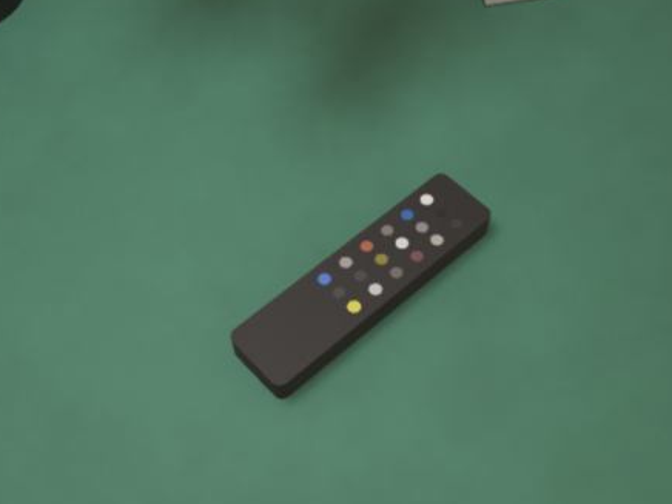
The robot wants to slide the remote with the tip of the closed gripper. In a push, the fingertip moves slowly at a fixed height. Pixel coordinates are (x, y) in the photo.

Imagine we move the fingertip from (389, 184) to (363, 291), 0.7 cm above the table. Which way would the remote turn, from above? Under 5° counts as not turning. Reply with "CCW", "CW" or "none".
CW
